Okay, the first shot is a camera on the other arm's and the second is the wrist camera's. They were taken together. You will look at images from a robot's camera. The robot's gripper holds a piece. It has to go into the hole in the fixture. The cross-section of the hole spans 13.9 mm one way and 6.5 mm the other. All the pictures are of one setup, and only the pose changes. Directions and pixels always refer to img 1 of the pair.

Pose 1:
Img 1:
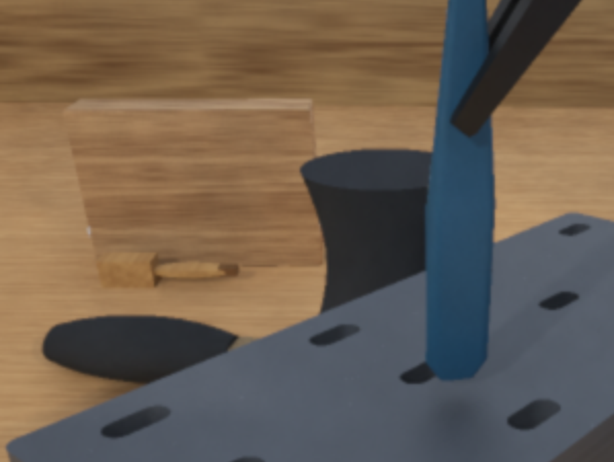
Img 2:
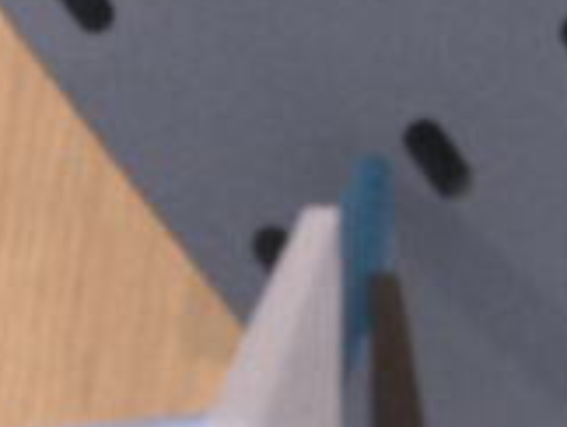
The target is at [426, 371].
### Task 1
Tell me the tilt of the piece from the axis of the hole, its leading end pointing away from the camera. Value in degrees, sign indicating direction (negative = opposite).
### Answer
3

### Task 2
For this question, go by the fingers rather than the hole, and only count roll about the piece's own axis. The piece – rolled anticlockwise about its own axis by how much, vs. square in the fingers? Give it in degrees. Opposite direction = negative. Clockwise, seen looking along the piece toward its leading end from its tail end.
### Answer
0

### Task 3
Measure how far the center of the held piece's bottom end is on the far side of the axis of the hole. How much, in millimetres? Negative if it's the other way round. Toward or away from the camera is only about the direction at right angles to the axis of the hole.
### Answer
-8.5

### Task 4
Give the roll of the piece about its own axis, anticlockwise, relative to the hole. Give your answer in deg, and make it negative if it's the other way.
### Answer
-36

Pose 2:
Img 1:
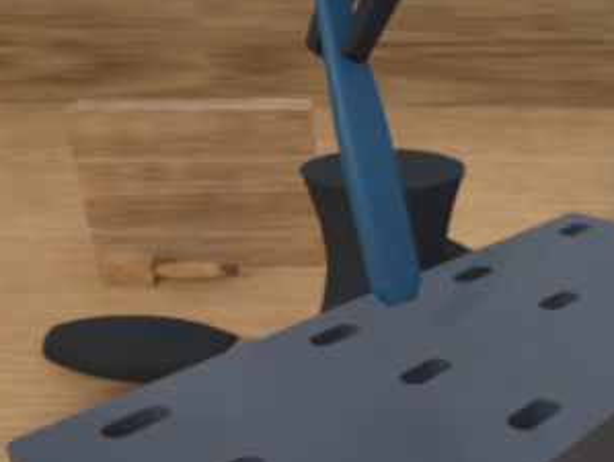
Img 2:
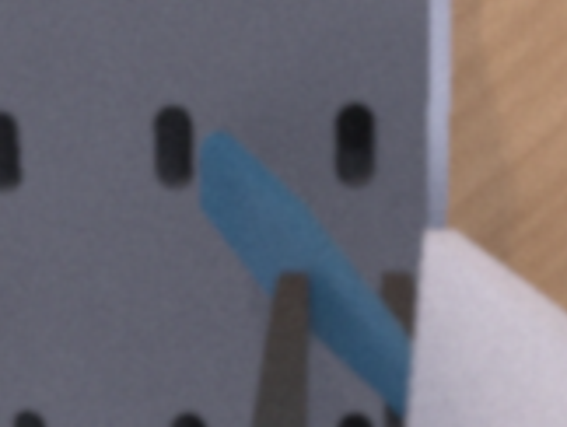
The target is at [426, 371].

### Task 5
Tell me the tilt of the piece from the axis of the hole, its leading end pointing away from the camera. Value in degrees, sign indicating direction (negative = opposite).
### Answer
-18

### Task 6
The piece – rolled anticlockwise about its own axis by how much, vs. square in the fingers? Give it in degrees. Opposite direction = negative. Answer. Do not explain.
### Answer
-4

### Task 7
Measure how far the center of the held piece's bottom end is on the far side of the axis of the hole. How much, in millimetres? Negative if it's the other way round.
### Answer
5.6

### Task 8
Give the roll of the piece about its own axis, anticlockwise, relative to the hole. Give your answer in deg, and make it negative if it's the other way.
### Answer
-2

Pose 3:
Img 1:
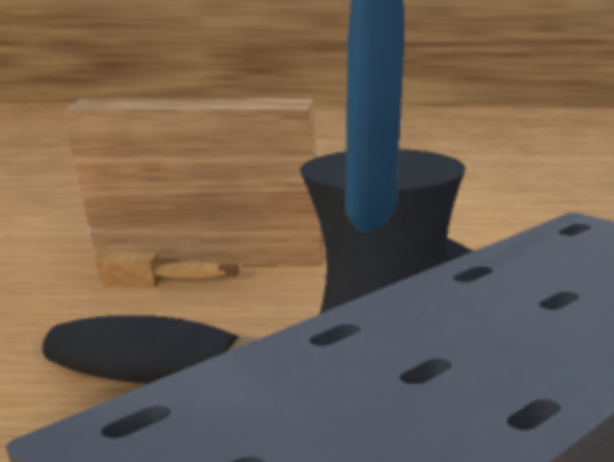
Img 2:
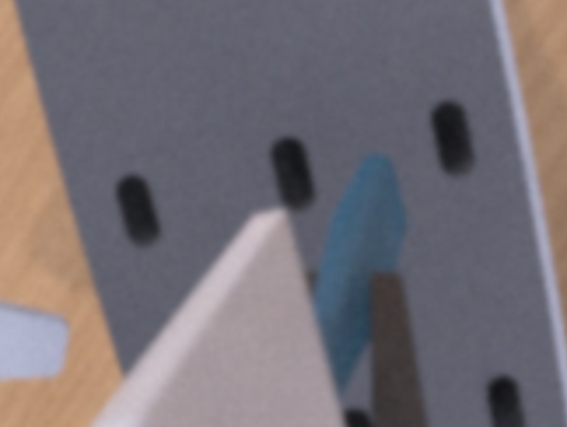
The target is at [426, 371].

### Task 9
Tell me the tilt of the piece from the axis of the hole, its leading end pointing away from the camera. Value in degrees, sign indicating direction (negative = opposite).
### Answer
5

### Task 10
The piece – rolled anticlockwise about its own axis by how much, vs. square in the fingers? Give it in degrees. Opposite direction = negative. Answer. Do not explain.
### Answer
14

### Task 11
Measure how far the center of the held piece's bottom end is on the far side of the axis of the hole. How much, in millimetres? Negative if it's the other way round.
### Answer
10.6

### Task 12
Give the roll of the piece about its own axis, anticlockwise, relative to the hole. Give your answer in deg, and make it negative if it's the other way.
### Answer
1

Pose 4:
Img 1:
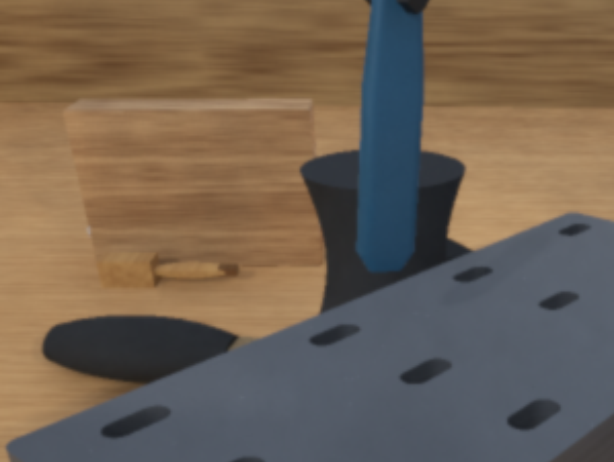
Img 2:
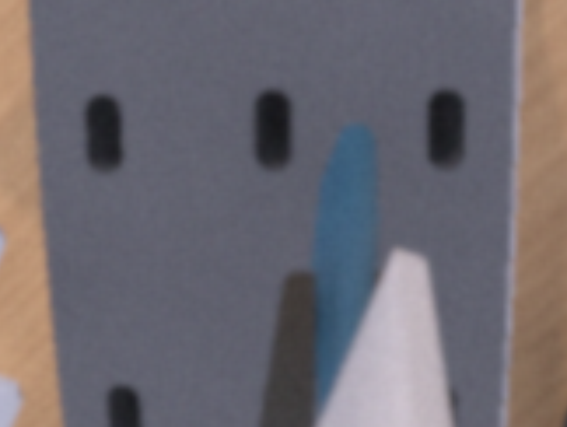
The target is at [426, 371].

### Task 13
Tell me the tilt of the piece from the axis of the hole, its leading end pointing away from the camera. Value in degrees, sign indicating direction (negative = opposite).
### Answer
-4

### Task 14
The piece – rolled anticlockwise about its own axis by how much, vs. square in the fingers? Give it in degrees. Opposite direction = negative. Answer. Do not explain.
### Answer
-21

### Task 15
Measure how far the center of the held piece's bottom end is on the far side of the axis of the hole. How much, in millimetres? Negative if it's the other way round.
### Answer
8.9

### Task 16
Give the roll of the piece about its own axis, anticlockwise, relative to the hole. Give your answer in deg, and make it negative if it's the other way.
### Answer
-21

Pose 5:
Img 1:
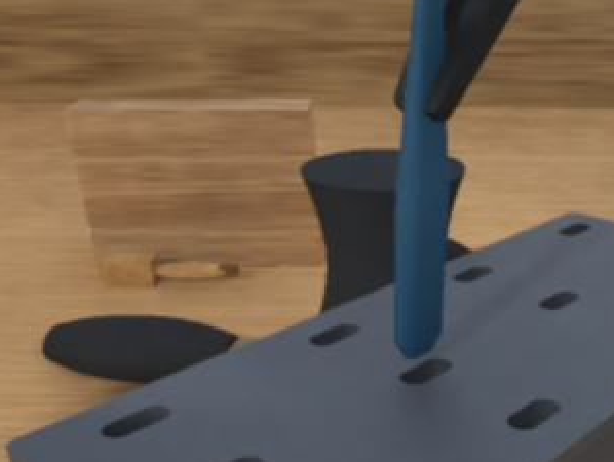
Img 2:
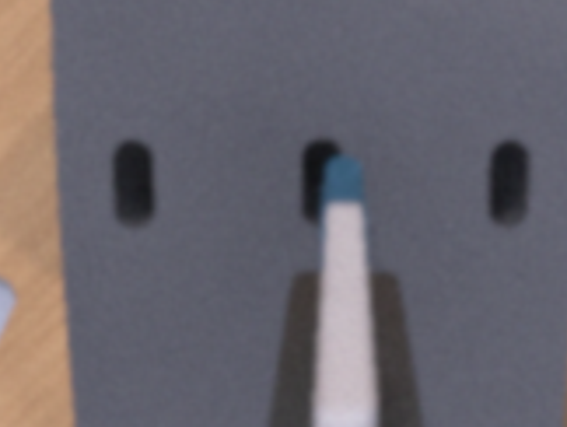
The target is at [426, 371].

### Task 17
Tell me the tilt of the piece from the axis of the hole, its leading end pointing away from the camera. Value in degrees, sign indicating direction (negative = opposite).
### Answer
1

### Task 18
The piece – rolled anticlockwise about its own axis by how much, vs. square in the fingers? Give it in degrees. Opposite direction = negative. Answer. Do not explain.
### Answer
0

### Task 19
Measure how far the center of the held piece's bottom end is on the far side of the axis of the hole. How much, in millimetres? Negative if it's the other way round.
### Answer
2.9

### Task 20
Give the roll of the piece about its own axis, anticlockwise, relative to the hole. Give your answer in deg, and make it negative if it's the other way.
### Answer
1

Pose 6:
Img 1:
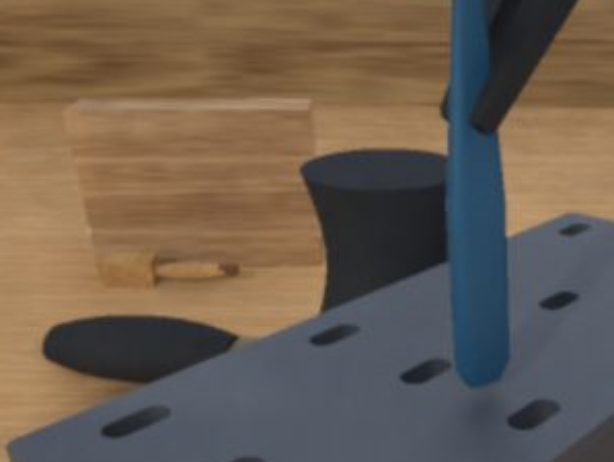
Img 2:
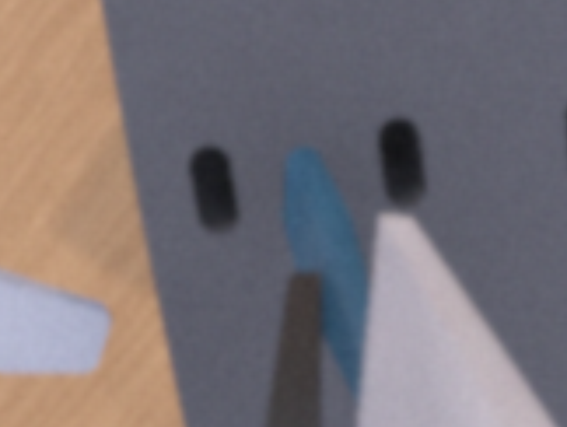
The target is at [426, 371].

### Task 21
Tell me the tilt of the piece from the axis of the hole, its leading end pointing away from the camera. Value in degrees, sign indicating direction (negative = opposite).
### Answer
-7

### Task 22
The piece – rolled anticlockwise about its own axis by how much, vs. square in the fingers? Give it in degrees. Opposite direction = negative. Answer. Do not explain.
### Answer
-5

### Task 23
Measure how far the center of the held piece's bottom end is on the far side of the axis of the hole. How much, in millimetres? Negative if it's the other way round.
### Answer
-9.5

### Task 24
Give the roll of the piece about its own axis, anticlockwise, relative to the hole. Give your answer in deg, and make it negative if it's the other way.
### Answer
-13
